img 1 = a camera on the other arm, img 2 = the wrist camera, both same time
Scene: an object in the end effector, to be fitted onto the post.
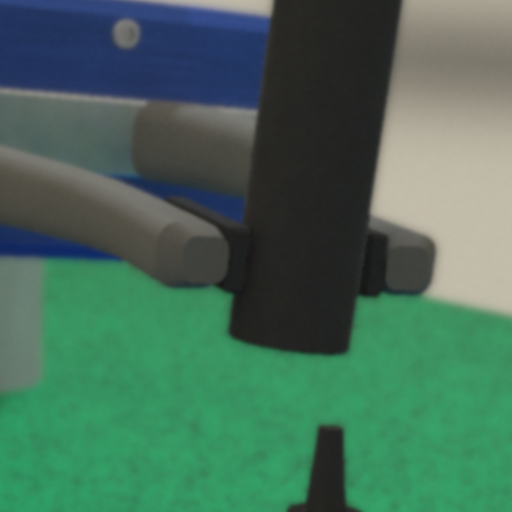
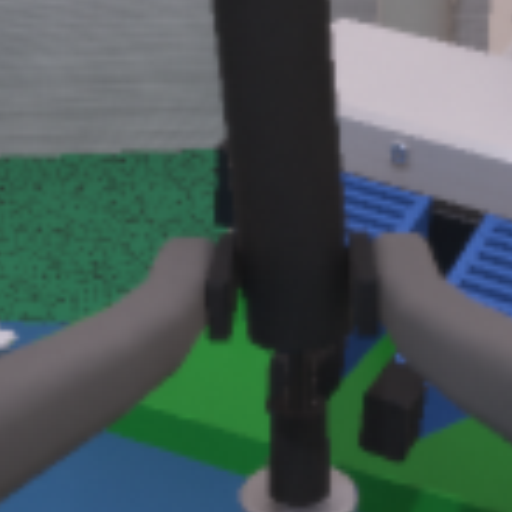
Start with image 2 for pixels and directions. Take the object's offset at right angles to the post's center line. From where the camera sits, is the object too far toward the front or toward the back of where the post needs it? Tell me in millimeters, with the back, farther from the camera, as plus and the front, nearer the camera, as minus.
-11 mm
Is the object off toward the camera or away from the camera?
toward the camera
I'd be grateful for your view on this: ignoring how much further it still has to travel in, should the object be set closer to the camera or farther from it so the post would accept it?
farther
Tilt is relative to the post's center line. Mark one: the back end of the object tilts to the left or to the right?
left
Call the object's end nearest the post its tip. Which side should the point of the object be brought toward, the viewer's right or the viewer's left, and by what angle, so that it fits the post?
The viewer's left, 5°
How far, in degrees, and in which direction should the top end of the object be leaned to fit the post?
5° to the right
